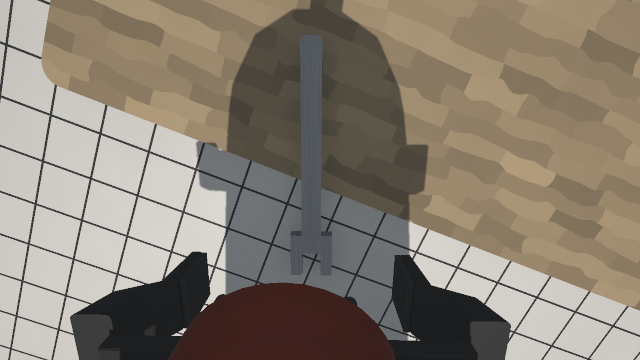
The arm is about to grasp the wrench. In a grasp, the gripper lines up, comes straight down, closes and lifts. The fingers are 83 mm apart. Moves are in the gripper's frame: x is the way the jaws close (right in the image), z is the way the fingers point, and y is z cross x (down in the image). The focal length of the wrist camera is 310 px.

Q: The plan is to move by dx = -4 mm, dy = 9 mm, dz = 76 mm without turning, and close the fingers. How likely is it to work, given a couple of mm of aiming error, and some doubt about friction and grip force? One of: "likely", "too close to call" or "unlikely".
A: likely

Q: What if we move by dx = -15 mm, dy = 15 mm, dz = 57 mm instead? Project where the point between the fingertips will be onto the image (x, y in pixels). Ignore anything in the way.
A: (283, 247)

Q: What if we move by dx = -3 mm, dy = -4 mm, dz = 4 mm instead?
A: (294, 262)

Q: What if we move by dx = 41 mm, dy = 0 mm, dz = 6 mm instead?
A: (388, 268)

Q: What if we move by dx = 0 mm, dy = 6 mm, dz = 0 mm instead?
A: (300, 285)
